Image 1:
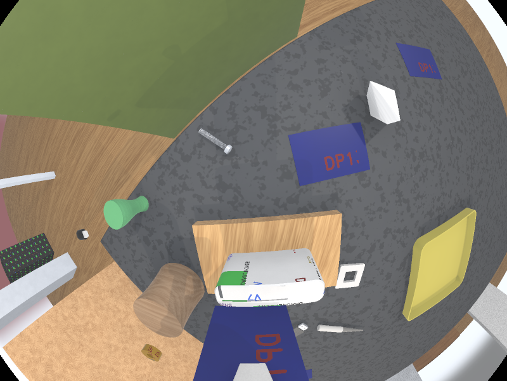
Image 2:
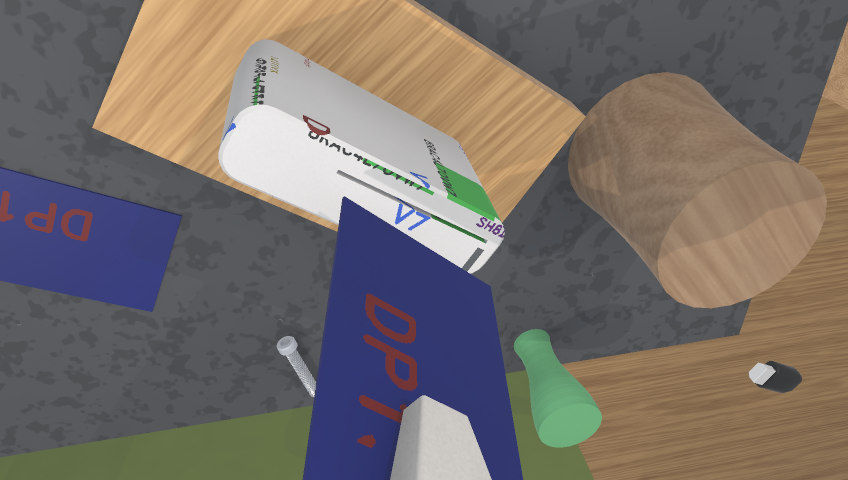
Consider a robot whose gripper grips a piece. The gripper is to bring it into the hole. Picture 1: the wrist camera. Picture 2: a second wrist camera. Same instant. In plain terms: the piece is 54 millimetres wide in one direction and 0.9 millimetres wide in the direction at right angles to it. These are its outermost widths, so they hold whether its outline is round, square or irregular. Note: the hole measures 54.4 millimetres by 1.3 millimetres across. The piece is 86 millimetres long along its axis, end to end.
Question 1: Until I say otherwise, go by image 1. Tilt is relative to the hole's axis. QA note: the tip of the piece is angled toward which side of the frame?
Left
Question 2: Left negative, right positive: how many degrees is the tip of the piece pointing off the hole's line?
-4°
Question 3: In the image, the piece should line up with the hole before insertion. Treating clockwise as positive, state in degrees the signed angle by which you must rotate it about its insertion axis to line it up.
-5°
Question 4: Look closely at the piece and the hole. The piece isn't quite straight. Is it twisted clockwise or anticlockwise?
clockwise
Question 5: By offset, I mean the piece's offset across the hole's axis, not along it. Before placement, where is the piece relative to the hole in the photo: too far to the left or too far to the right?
It's too far to the left.
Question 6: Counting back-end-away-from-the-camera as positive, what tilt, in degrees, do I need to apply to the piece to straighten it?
8 degrees
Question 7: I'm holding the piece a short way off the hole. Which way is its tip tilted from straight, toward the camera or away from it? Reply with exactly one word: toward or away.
away
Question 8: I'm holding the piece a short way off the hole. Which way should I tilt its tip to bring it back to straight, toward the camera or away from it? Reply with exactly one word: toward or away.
toward
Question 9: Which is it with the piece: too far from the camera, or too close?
Too close to the camera, 4.0 mm.
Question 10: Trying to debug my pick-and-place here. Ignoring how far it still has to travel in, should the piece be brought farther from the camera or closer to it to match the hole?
Farther
